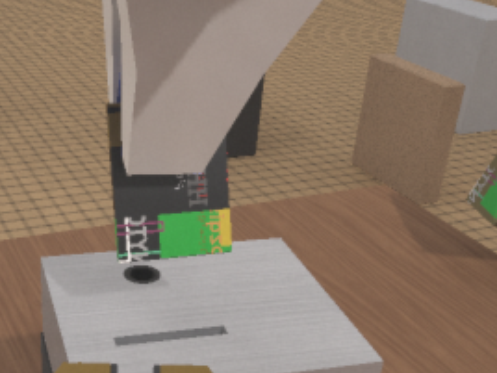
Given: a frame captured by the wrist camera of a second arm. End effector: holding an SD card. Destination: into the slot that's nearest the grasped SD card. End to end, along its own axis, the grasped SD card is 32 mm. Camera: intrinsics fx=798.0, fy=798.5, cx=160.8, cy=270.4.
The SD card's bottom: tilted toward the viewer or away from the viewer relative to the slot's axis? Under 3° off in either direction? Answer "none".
toward
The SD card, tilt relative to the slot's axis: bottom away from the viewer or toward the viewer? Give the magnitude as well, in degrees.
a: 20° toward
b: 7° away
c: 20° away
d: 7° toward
a
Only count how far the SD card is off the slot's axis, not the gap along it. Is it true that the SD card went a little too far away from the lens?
Yes
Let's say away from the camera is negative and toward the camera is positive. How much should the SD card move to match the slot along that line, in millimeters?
+1.6 mm
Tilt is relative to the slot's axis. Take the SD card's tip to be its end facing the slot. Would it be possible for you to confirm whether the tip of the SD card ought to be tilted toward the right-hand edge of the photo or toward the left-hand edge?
It ought to be tilted toward the left-hand edge.
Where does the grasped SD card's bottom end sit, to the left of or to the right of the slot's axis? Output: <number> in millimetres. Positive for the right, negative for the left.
-0.3
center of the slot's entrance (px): (171, 335)
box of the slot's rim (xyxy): [113, 325, 228, 346]
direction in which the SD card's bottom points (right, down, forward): [0.07, 0.98, 0.17]
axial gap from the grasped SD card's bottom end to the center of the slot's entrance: 18.6 mm
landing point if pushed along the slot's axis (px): (170, 331)
